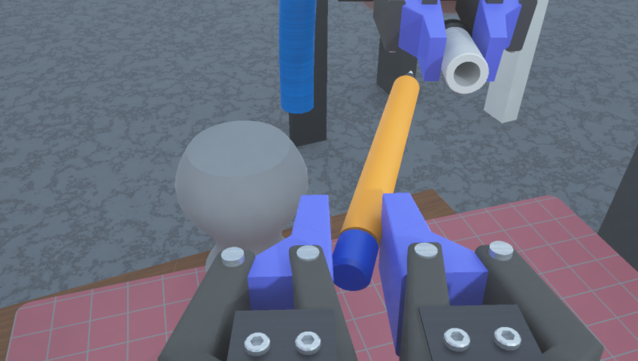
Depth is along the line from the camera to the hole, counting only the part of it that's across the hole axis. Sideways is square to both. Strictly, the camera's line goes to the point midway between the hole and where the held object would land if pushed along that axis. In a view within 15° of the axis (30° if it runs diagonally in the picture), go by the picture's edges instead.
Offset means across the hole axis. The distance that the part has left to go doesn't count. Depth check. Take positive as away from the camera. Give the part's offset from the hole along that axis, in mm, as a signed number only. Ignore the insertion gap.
-11.0
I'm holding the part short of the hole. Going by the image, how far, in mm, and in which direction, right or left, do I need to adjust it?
21.1 mm, right
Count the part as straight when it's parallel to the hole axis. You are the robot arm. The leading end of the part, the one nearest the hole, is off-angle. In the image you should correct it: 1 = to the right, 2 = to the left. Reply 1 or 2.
2
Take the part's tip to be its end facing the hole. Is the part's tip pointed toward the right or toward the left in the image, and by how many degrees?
Toward the right, 11°
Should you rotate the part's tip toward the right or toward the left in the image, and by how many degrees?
Toward the left, 11°
